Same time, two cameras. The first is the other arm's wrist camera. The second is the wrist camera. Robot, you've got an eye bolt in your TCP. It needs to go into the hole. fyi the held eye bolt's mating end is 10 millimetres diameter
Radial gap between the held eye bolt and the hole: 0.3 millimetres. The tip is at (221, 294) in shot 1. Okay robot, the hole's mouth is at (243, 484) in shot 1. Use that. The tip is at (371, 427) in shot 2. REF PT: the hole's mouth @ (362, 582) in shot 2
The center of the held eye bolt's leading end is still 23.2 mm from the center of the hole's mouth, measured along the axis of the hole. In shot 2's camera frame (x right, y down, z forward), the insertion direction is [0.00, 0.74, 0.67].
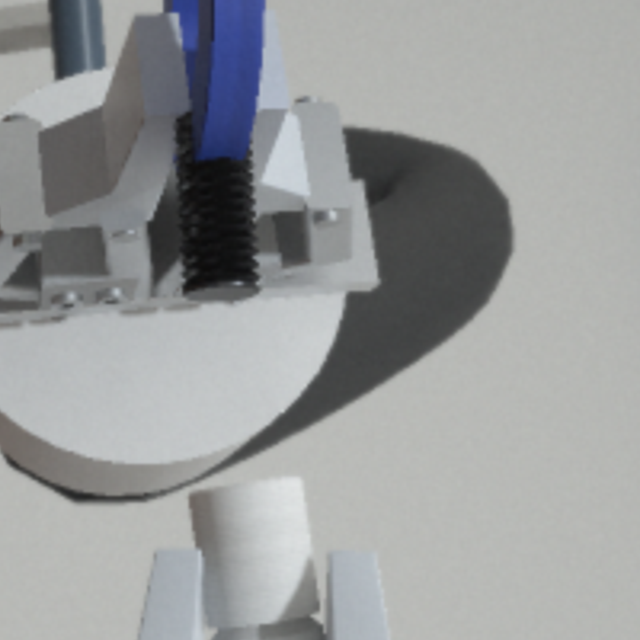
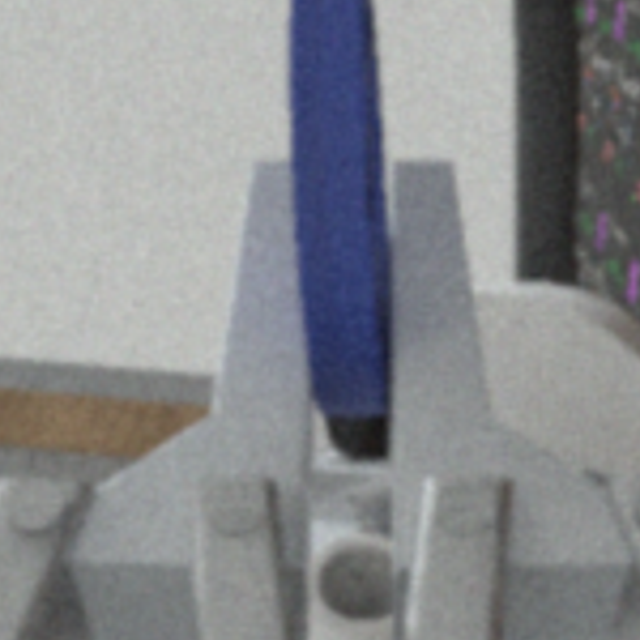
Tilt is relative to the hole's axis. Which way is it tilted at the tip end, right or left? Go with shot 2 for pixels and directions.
right

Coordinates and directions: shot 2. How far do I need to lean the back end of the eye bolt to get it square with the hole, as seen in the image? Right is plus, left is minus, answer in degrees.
5°

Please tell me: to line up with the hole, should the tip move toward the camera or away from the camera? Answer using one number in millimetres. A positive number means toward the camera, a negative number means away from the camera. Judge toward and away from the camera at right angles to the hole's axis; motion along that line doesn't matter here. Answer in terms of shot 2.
5.3

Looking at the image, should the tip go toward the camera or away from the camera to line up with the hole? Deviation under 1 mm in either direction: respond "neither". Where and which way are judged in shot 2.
Toward
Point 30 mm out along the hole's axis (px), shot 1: (209, 251)
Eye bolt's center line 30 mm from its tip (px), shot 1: (209, 68)
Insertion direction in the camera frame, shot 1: [0.15, 0.99, 0.02]
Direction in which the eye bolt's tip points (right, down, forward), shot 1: [0.06, 1.00, 0.00]
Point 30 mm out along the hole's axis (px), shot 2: (370, 428)
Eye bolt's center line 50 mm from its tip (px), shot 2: (333, 67)
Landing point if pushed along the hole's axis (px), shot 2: (365, 545)
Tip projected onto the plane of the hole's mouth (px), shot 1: (249, 482)

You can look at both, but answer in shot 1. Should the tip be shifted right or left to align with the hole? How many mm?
Left, 0.7 mm

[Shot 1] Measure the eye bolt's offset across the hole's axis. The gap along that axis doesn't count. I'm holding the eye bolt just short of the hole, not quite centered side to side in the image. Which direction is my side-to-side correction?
Leftward.

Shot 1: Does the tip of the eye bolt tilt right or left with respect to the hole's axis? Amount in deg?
Left, 5°

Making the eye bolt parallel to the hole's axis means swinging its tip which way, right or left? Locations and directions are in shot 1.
Right
